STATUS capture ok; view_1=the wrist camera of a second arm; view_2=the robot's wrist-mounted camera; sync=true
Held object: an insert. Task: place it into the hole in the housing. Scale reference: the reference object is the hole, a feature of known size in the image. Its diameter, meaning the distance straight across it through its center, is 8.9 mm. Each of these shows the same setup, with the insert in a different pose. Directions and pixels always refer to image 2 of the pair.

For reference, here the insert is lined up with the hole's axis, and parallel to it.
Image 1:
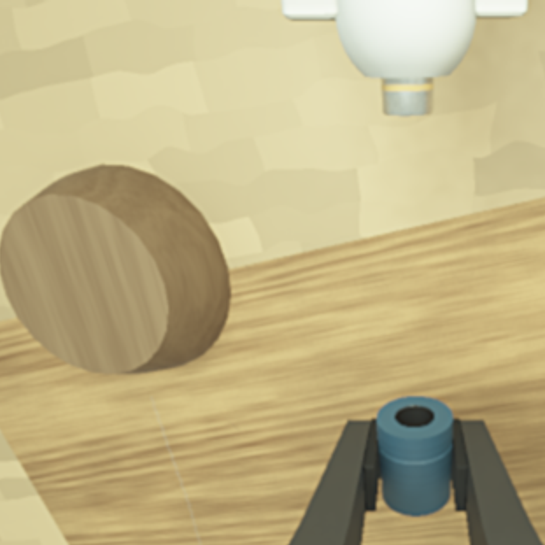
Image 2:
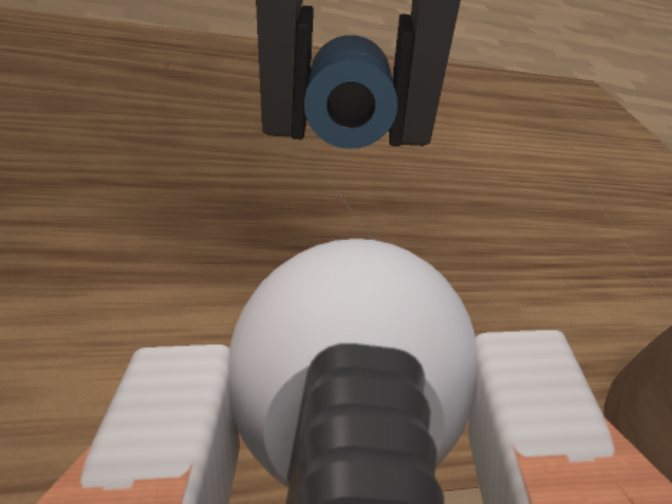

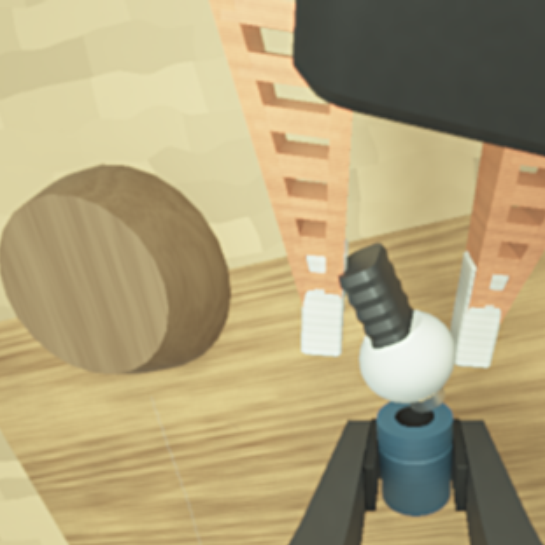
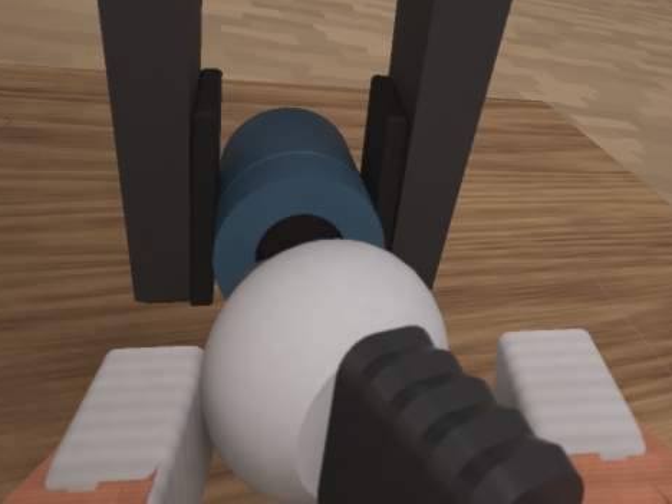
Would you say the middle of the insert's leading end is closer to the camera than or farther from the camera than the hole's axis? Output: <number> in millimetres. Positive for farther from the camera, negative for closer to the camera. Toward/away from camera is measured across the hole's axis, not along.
2.5
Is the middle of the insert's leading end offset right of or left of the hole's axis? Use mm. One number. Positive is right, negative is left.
-3.7
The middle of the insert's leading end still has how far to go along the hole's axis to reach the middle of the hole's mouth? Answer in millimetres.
2.1 mm

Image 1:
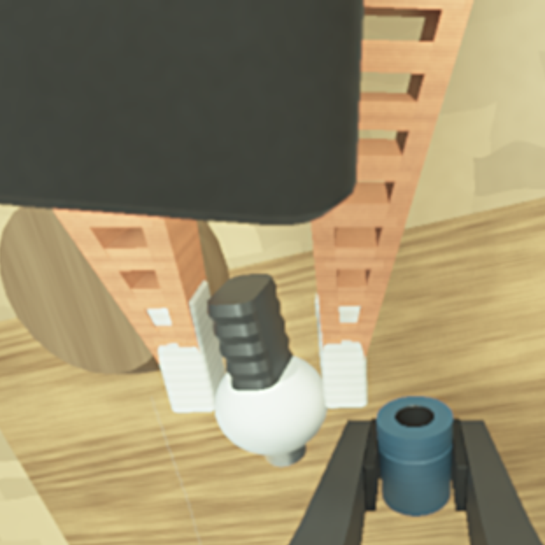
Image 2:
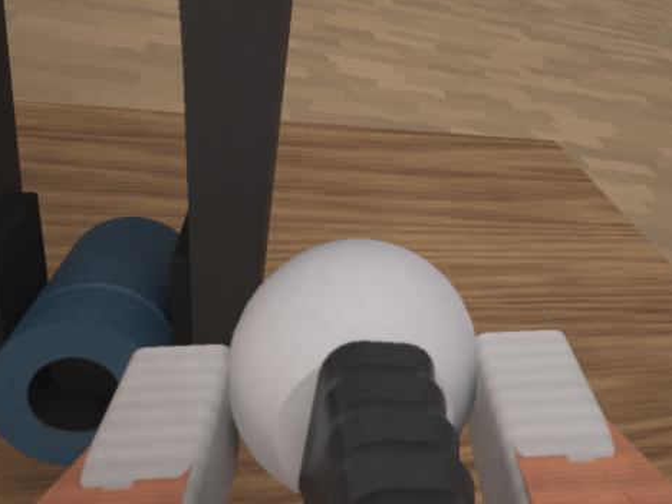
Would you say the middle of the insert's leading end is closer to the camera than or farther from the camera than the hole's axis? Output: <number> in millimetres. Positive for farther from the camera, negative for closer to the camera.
-18.5
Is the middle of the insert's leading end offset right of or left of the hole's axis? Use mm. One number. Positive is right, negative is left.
23.3
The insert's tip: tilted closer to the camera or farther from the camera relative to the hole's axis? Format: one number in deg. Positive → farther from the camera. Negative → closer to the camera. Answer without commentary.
1
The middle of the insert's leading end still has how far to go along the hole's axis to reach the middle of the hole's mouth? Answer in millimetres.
0.4 mm

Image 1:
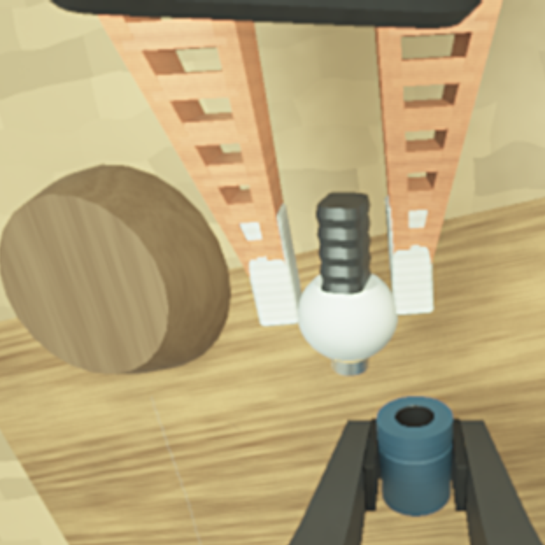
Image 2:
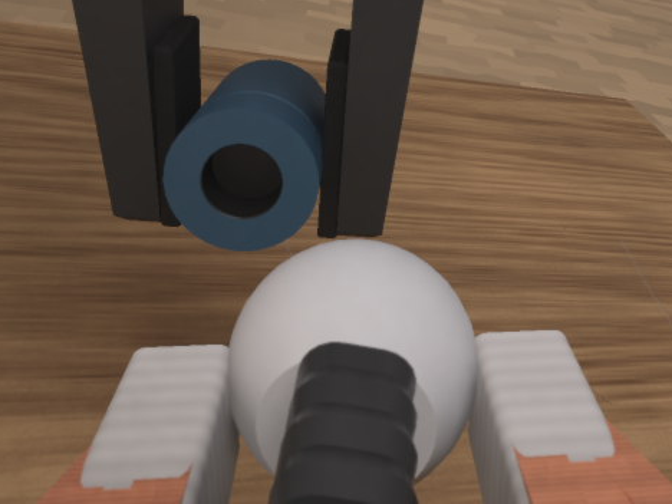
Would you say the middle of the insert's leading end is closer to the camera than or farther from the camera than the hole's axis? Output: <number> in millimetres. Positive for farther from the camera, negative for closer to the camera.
3.8
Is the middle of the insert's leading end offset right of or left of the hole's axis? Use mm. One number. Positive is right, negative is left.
15.0
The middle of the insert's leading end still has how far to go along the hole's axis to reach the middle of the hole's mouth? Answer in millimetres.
9.8 mm

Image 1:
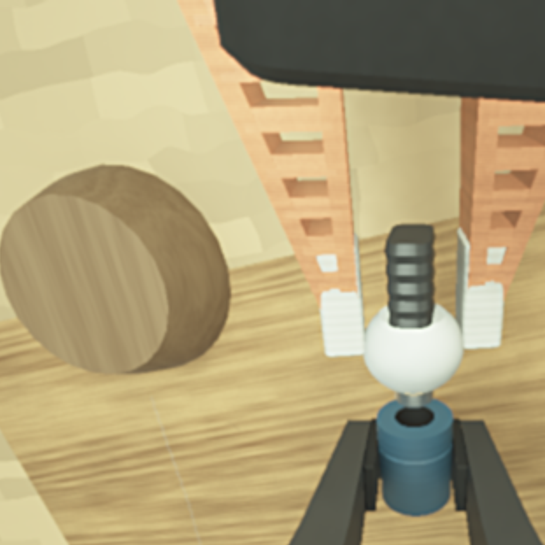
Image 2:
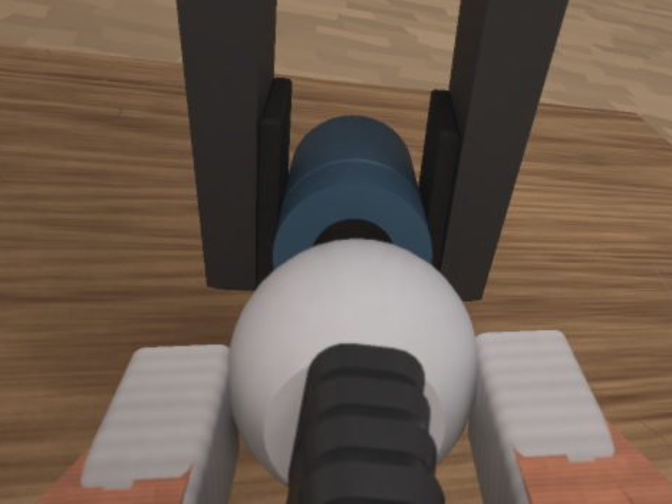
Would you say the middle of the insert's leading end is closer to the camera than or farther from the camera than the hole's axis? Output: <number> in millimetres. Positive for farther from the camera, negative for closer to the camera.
0.0
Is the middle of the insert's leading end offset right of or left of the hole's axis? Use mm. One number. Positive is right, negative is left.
0.0
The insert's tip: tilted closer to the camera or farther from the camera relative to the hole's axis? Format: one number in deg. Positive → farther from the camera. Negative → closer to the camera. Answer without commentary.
0
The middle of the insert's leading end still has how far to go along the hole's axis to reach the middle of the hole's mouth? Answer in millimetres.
5.0 mm
